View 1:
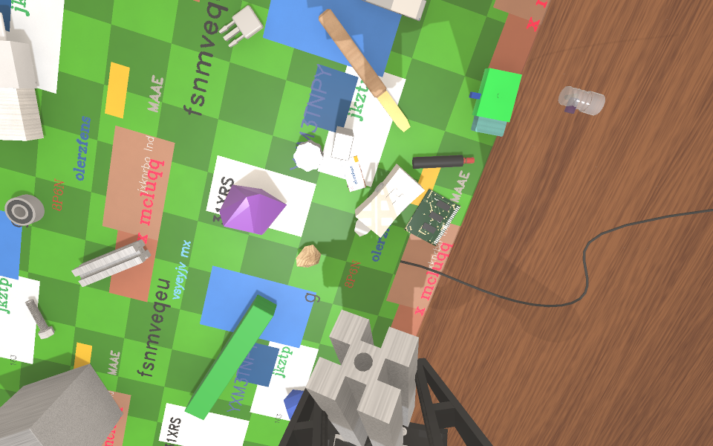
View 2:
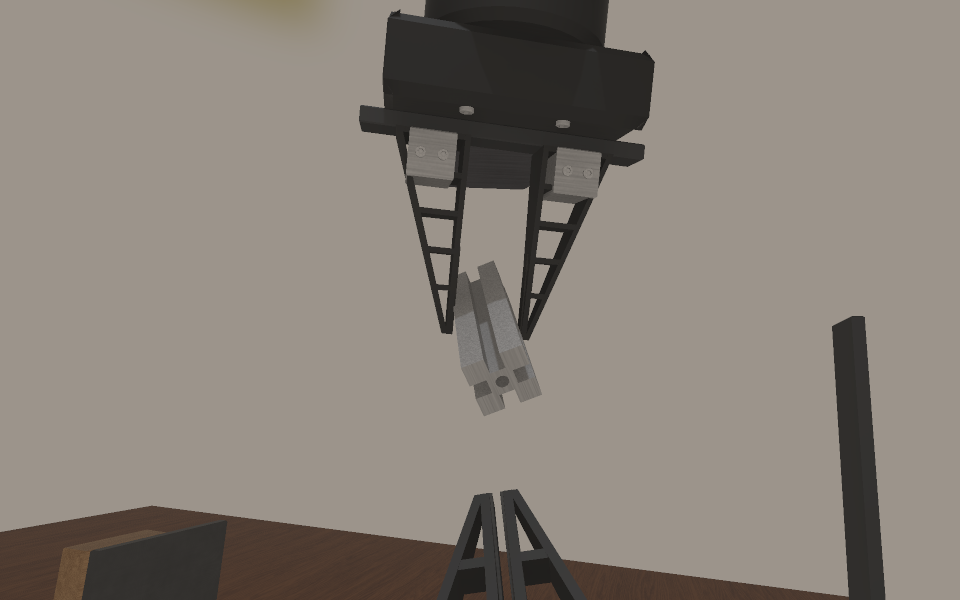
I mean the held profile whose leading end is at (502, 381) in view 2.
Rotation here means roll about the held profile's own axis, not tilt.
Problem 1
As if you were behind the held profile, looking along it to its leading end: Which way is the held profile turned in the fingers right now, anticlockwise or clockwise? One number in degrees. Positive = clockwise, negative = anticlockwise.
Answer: 29
